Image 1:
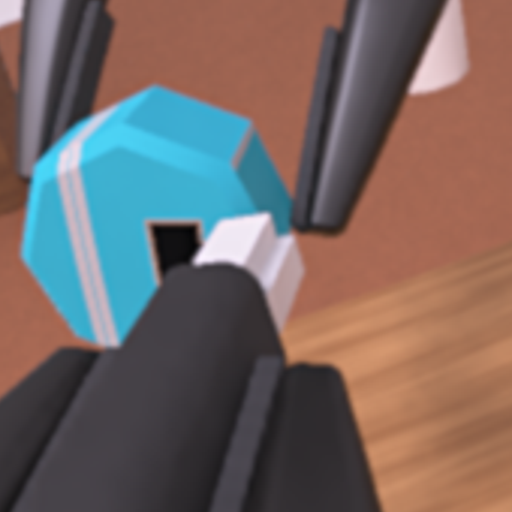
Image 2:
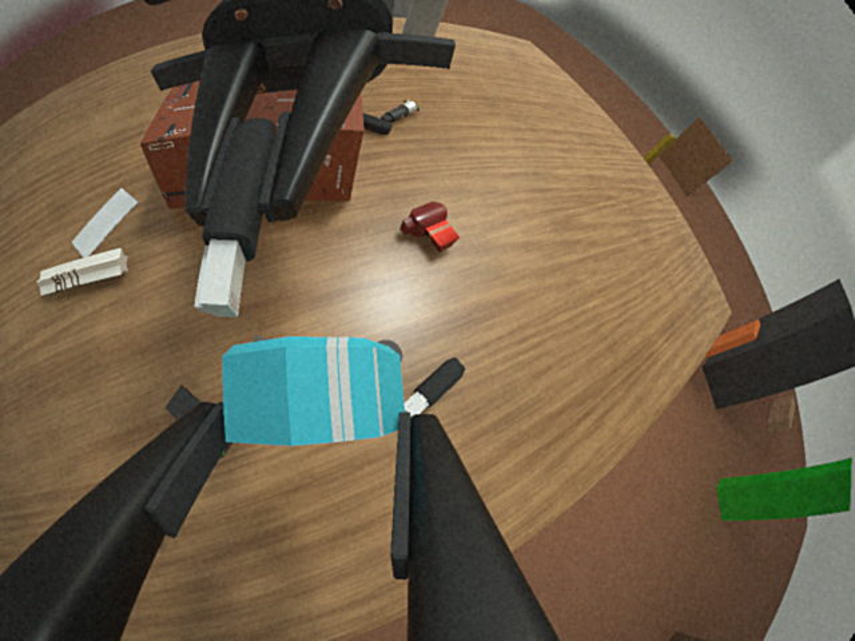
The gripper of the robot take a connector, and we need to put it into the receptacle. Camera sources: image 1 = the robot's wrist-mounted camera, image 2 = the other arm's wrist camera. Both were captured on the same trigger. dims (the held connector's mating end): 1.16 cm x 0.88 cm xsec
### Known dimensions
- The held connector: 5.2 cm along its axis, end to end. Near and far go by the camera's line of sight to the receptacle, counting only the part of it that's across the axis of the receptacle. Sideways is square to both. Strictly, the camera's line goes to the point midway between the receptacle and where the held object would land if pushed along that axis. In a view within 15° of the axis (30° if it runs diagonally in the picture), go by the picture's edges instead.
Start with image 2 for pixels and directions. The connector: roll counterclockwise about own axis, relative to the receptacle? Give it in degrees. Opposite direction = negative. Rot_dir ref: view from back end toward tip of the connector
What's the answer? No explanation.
11
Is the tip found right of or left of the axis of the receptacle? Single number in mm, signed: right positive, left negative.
-14.9
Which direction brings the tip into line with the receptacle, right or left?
right
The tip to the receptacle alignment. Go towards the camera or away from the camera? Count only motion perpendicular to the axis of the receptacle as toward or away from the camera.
away
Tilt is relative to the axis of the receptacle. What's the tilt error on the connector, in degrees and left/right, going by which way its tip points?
4° left
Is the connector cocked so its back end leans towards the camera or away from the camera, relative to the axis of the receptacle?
towards
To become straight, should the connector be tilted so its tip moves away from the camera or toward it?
It should be tilted so its tip moves toward the camera.
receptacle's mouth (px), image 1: (179, 261)
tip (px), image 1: (258, 257)
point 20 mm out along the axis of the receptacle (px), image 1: (141, 346)
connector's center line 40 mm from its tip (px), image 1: (149, 490)
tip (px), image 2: (219, 311)
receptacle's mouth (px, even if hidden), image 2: (281, 352)
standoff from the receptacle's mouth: 9.2 mm
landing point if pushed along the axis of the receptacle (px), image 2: (218, 351)
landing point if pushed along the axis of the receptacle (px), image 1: (268, 223)
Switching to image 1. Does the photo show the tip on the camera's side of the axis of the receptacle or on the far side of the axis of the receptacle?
camera's side
